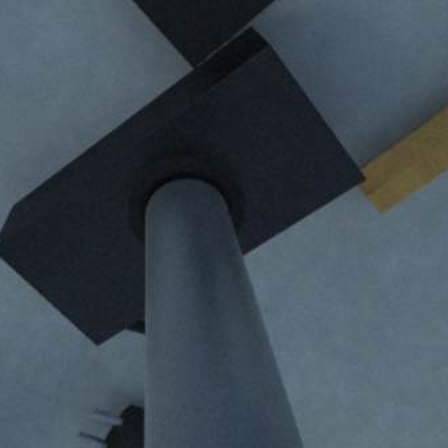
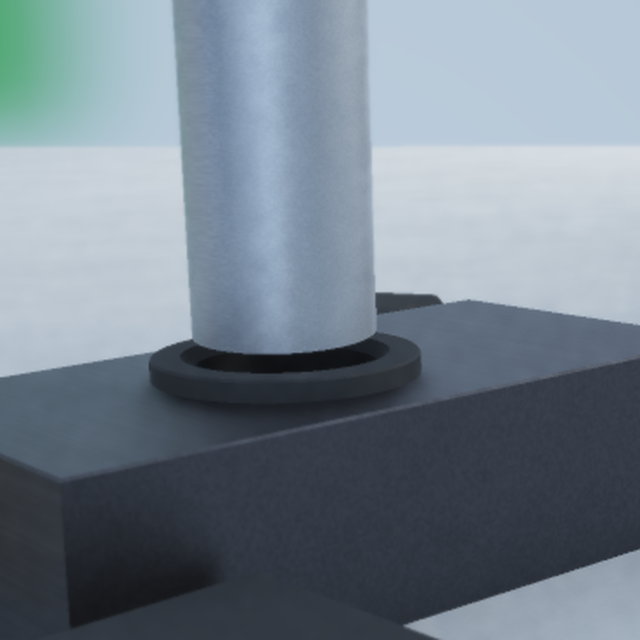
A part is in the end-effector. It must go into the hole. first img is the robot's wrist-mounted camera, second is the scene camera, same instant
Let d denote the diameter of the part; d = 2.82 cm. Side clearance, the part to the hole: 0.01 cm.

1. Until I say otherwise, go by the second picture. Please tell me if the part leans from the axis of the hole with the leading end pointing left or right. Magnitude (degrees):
right, 0.5°
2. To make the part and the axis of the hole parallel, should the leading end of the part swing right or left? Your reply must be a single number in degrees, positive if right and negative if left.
-0.5
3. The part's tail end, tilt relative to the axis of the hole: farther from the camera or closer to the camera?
closer
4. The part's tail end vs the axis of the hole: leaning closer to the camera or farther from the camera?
closer
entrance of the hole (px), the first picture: (185, 211)
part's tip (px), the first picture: (186, 216)
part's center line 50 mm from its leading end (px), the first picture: (202, 318)
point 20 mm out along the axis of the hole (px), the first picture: (190, 245)
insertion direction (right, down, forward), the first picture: [0.01, -0.38, 0.93]
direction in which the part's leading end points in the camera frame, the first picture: [0.00, -0.33, 0.94]
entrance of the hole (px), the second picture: (284, 351)
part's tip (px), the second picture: (283, 331)
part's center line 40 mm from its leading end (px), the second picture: (272, 64)
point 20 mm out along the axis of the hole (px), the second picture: (280, 221)
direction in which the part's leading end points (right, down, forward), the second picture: [0.05, 0.96, 0.27]
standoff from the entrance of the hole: 3.1 mm
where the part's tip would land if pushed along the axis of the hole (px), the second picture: (284, 351)
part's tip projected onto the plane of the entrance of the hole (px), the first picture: (185, 211)
